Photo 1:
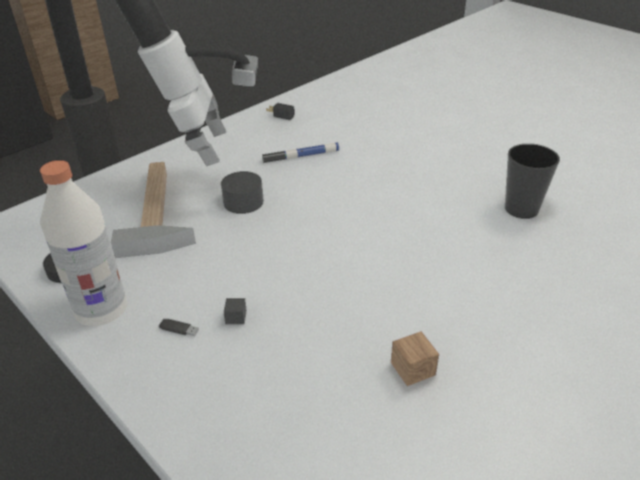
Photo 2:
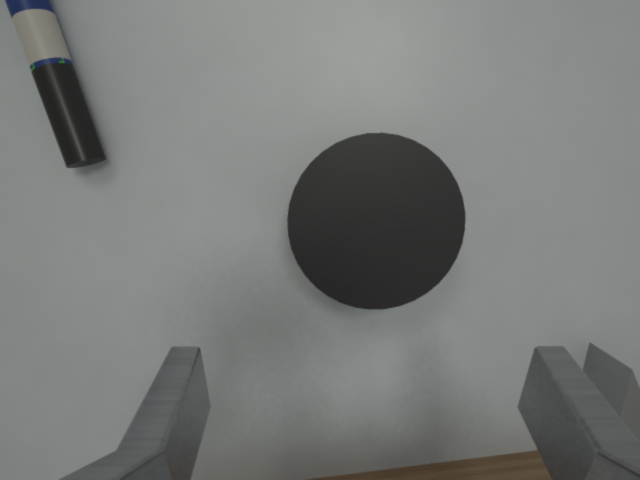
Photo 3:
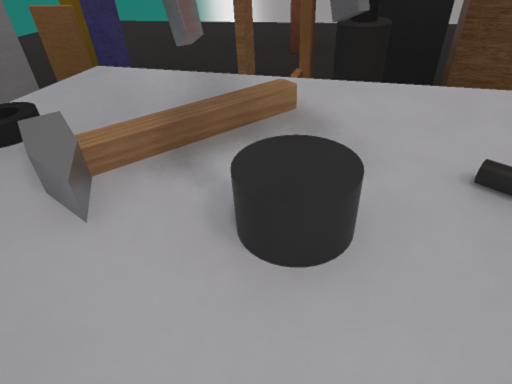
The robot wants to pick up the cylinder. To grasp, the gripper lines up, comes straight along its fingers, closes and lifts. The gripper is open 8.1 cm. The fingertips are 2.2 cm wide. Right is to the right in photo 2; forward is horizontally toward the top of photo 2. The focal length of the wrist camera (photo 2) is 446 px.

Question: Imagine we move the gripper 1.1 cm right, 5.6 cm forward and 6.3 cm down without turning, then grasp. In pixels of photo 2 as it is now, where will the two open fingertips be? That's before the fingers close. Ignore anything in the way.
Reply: (273, 162) and (490, 161)

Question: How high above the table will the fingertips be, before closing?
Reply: 3.3 cm

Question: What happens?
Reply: It's held firmly, and lifts cleanly.

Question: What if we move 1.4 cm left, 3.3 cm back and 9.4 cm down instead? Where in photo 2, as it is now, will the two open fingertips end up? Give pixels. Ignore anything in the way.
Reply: (231, 354) and (402, 353)

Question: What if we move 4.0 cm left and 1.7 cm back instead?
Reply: (57, 440) and (367, 441)
